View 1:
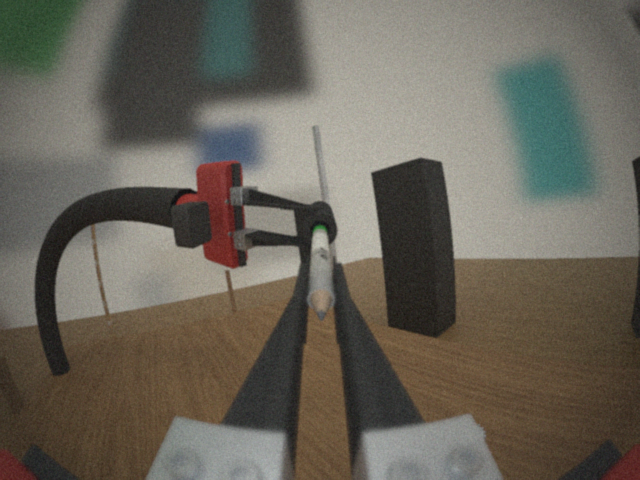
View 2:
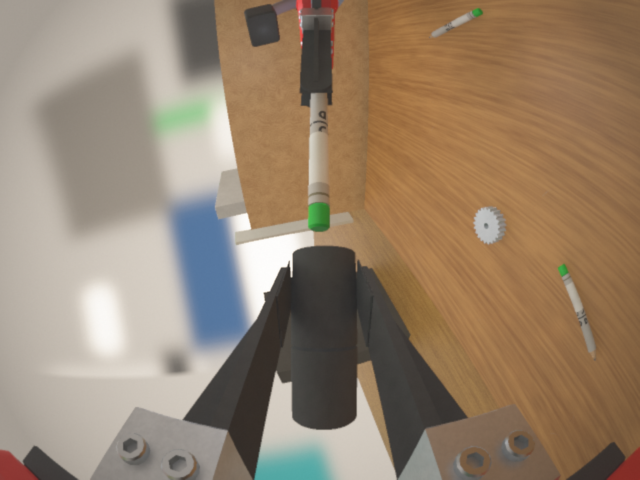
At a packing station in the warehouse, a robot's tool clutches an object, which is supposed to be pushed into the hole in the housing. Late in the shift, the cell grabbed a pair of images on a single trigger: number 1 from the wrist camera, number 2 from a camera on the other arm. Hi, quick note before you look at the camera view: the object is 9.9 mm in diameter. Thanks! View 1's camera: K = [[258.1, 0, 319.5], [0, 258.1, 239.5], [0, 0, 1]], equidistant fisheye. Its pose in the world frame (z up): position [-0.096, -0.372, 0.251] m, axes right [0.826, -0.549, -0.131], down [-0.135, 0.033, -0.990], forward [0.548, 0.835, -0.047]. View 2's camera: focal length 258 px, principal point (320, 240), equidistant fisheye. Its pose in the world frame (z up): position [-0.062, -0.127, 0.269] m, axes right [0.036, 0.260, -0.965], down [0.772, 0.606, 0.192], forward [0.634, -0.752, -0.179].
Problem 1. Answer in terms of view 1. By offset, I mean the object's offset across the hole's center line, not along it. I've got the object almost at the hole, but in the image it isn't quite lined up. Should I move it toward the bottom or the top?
bottom

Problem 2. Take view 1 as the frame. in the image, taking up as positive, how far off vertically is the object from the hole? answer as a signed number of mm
+2.0 mm

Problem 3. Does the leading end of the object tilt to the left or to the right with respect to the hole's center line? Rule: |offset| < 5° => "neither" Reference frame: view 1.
neither

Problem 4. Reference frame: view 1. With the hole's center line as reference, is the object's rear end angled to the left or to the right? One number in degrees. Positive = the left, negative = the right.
0
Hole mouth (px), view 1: (320, 230)
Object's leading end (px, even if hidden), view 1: (320, 232)
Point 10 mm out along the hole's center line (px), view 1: (320, 234)
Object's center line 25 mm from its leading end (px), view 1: (320, 241)
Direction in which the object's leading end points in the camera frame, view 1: [0.00, -0.28, 0.96]
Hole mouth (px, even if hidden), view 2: (323, 253)
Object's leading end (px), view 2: (319, 229)
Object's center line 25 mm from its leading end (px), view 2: (319, 180)
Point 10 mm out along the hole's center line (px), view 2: (323, 231)
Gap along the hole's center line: 11.0 mm
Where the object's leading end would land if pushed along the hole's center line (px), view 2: (319, 253)
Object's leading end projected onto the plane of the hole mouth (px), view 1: (319, 228)
